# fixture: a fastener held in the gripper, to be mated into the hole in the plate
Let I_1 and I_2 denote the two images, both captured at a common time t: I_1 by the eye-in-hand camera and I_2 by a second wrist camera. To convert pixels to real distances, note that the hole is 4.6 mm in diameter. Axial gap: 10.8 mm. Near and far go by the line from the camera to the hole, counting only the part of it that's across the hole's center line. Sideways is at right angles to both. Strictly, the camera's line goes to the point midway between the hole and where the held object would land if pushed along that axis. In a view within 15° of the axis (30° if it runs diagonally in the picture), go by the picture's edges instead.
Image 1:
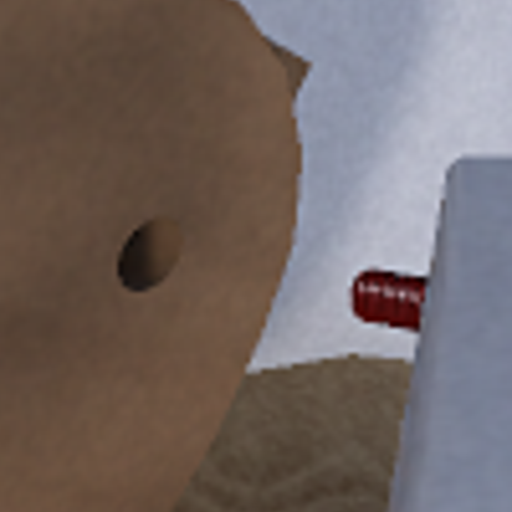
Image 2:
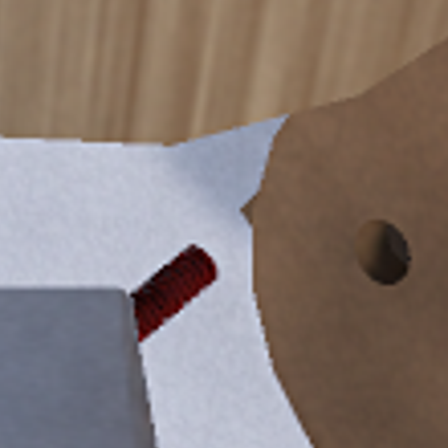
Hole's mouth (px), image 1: (150, 254)
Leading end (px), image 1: (368, 294)
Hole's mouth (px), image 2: (382, 252)
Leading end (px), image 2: (203, 262)
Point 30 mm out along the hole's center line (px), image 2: (57, 404)
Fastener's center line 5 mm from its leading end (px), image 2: (149, 306)
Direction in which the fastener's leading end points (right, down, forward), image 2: [0.73, -0.59, 0.35]
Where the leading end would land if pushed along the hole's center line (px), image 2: (309, 216)
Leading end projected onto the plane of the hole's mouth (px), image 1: (238, 210)
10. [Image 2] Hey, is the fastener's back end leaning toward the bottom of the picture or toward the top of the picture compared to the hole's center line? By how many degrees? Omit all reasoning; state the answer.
14.0 deg down
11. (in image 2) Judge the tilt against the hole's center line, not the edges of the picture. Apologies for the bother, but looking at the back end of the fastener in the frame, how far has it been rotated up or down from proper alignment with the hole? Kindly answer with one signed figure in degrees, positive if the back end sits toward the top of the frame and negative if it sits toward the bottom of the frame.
-14.0°
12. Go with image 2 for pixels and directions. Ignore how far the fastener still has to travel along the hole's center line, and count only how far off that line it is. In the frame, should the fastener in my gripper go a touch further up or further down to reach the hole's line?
down
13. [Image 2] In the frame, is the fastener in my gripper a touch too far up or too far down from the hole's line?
up
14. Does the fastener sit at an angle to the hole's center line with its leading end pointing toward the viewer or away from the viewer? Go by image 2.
Toward
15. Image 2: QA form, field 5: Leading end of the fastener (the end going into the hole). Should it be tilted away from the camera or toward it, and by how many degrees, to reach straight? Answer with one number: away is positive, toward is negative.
15.3°
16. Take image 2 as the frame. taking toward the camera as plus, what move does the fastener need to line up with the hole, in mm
+5 mm
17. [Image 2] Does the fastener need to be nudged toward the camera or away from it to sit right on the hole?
Toward it
